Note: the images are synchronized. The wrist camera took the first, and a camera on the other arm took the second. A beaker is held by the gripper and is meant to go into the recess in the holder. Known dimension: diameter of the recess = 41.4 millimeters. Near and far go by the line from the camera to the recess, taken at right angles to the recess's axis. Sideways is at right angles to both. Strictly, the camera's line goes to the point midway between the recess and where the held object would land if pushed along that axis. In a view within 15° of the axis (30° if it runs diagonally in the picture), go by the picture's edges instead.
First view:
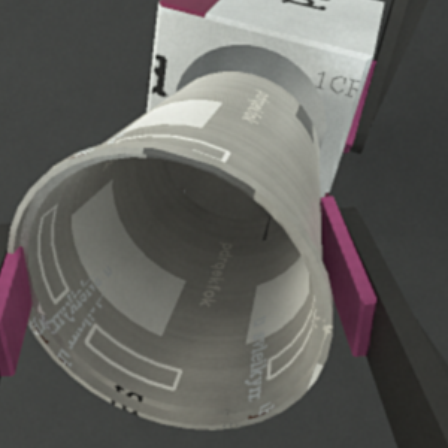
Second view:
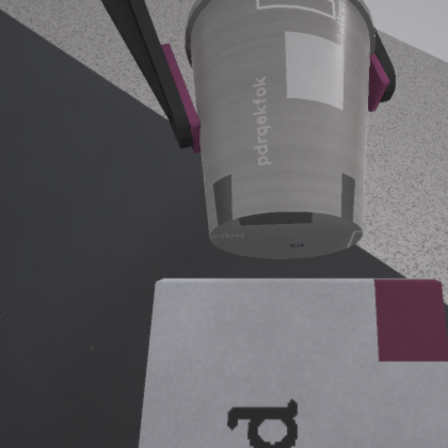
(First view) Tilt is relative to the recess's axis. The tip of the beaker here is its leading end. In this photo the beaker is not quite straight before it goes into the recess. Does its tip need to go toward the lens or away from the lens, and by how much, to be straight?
Toward the lens, 6°

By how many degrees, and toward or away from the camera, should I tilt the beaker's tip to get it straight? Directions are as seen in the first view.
6 degrees, toward the camera.

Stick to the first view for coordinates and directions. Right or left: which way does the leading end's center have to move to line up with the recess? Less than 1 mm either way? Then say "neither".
left

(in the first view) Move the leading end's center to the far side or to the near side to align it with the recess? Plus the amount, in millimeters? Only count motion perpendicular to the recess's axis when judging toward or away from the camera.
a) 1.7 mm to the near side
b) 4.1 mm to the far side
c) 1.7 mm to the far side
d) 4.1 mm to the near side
c

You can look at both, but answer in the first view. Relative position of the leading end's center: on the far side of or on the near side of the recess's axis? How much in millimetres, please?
near side, 1.7 mm
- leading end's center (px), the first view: (236, 149)
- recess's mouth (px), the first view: (247, 118)
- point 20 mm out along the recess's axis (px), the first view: (225, 156)
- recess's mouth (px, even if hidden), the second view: (293, 308)
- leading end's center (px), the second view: (286, 239)
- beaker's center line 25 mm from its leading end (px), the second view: (284, 150)
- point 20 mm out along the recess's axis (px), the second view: (293, 234)
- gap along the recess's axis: 18.1 mm
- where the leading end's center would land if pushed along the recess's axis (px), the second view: (286, 307)
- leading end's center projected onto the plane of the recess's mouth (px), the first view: (254, 115)
